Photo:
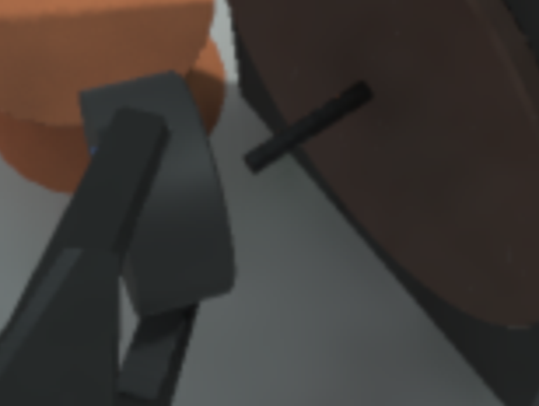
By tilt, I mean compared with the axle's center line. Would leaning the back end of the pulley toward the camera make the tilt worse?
No
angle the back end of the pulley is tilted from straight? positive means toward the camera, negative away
-3°
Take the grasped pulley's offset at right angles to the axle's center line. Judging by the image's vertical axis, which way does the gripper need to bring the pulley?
Down
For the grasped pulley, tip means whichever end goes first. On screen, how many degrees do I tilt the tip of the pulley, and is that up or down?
18°, up
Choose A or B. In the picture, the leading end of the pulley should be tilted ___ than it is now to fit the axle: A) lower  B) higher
B
